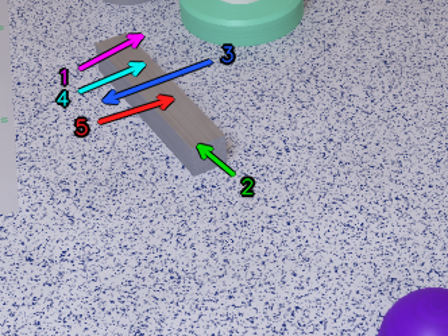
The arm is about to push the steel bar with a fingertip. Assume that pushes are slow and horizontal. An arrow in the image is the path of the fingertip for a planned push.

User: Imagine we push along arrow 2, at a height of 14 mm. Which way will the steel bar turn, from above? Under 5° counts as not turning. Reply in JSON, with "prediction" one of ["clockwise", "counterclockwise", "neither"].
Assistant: {"prediction": "neither"}
